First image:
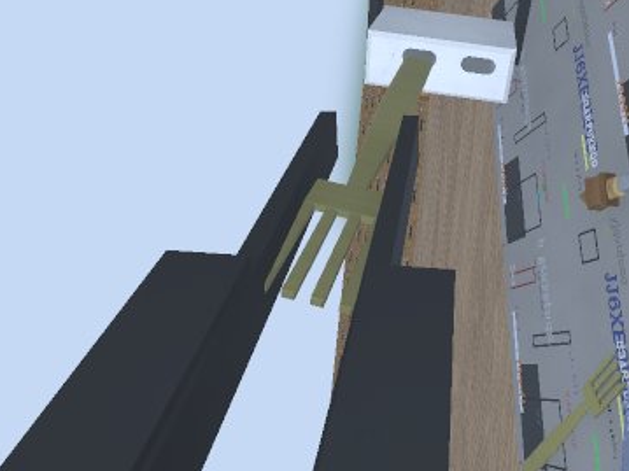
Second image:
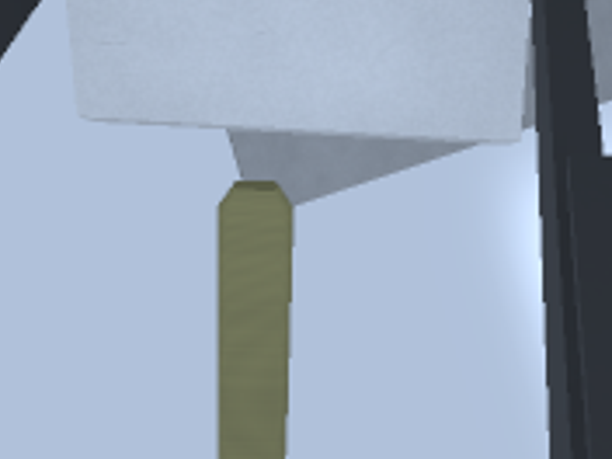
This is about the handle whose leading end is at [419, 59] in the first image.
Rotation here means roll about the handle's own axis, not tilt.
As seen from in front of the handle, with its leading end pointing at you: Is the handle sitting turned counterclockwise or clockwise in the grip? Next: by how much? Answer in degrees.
10° counterclockwise
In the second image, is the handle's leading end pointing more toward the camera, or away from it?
toward
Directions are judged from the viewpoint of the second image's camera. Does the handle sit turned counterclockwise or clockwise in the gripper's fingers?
counterclockwise
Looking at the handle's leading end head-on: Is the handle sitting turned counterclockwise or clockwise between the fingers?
counterclockwise
